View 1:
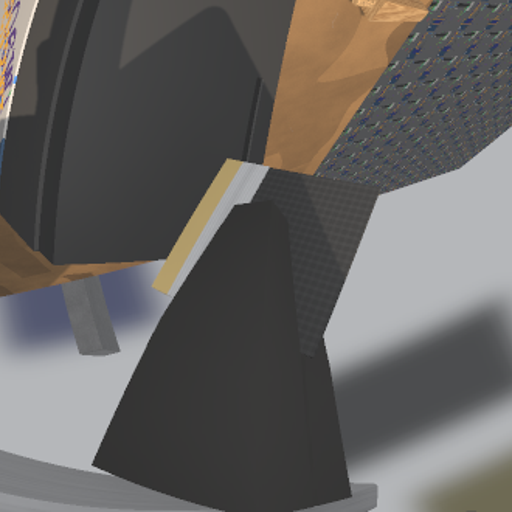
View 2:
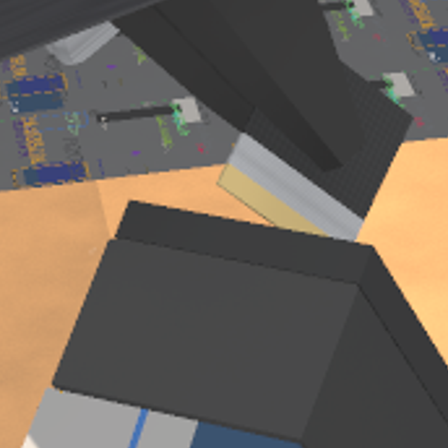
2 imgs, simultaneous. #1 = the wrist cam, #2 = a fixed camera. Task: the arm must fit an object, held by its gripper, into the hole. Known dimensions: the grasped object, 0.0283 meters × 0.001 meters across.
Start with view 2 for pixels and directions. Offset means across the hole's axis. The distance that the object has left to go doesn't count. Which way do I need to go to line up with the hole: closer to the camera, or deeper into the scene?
Deeper into the scene.
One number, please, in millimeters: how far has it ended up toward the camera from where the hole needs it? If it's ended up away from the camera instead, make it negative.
+6.8 mm
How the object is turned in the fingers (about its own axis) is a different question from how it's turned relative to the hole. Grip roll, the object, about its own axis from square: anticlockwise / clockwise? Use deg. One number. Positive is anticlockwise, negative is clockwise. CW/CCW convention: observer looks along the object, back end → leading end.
0
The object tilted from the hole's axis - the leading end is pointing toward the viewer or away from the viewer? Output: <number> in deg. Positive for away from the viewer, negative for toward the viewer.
+2
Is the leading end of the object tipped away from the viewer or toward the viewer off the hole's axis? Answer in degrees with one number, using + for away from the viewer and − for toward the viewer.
+2
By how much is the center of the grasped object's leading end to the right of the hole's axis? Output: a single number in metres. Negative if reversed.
-0.0211
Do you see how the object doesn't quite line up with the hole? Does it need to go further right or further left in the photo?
It needs to go further right.
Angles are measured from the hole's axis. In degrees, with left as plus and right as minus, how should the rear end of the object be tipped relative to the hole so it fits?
+5°
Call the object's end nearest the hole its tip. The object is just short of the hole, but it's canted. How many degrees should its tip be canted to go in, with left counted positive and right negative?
-5°
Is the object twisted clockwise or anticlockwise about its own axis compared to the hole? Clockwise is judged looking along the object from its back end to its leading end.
Clockwise
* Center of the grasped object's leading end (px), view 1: (191, 220)
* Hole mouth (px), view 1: (247, 144)
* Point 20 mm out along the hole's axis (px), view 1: (327, 157)
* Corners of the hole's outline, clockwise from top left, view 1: (258, 78), (262, 79), (239, 211), (234, 211)
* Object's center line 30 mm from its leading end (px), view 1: (343, 265)
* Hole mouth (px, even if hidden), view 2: (380, 303)
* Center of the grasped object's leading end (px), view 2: (279, 228)
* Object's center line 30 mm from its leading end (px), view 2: (352, 77)
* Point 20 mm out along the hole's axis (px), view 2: (419, 202)
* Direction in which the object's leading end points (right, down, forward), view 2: [-0.42, 0.89, -0.14]
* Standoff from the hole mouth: 0.0036 m
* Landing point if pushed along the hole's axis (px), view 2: (272, 246)
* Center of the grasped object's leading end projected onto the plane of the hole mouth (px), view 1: (179, 215)
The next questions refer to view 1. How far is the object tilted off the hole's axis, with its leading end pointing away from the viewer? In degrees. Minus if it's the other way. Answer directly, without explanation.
-5
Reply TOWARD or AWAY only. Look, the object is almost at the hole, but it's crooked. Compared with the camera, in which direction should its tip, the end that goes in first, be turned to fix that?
AWAY
